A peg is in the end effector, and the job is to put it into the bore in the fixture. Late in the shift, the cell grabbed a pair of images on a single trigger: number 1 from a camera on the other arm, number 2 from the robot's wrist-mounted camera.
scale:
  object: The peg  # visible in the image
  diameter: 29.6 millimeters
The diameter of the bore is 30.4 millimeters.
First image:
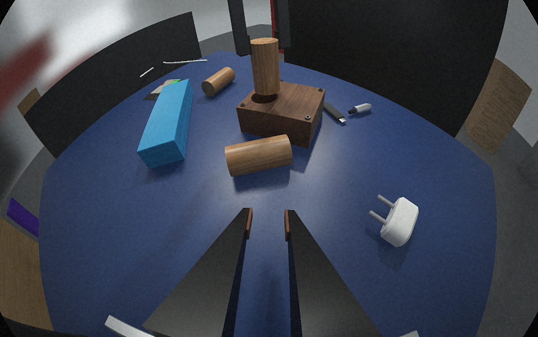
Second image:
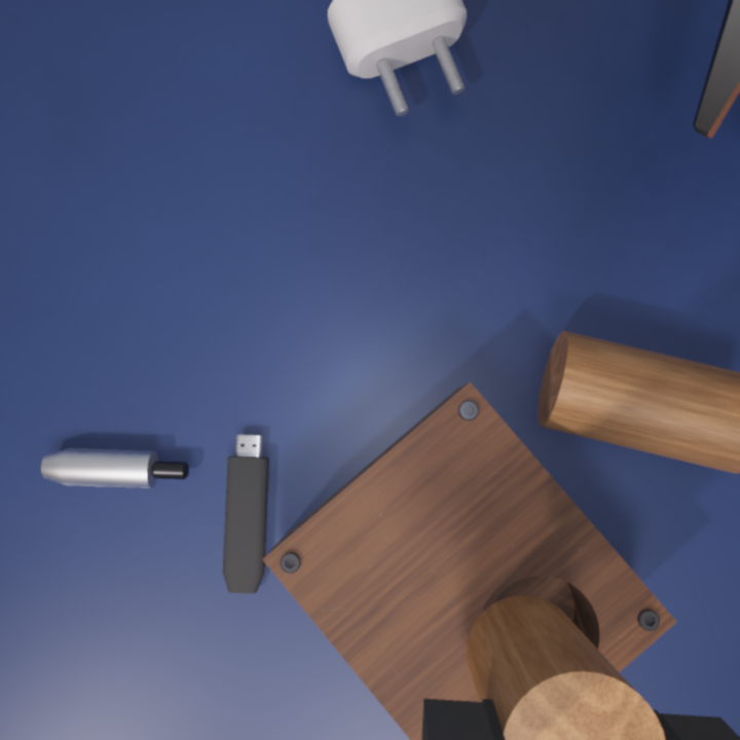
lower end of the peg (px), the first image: (267, 89)
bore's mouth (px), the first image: (264, 96)
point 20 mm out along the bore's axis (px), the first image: (262, 81)
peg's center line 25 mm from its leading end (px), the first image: (265, 69)
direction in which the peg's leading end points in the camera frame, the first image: [0.06, 0.62, 0.78]
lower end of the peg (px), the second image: (523, 654)
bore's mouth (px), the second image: (542, 633)
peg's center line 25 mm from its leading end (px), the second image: (544, 689)
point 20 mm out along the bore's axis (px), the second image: (560, 657)
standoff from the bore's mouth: 7.0 mm
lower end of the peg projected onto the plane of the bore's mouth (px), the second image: (519, 645)
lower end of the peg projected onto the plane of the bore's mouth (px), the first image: (267, 94)
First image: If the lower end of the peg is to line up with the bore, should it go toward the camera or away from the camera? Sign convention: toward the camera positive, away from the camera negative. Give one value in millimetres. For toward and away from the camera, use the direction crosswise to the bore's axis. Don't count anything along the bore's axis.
5.5
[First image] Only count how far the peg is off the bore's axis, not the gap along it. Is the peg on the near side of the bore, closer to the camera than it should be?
No
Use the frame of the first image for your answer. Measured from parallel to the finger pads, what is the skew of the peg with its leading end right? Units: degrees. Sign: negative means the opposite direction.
0
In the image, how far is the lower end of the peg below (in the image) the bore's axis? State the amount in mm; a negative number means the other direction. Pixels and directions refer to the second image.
3.3
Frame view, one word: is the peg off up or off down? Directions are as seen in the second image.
down
